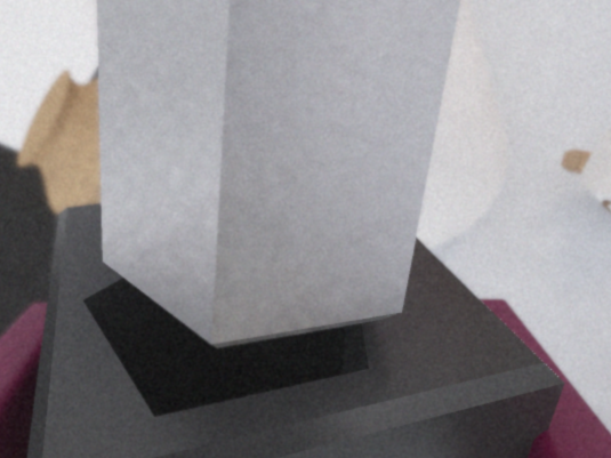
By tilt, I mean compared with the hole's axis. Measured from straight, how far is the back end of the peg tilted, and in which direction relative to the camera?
9°, away from the camera
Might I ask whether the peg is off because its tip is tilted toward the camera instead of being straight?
Yes
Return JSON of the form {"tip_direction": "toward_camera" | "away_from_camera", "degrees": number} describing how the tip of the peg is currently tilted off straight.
{"tip_direction": "toward_camera", "degrees": 9}
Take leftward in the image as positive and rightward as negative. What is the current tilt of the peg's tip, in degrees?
6°
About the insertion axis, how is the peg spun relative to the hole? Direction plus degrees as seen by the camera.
CCW 8°
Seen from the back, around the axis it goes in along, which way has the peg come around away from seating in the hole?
Counterclockwise
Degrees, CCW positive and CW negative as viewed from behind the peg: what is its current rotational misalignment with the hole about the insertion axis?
8°
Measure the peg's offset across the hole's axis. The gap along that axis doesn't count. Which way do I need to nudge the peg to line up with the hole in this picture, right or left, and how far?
Left, 2.2 mm
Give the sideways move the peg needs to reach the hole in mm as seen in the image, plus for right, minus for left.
-2.2 mm
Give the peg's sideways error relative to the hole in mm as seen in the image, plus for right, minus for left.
+2.2 mm
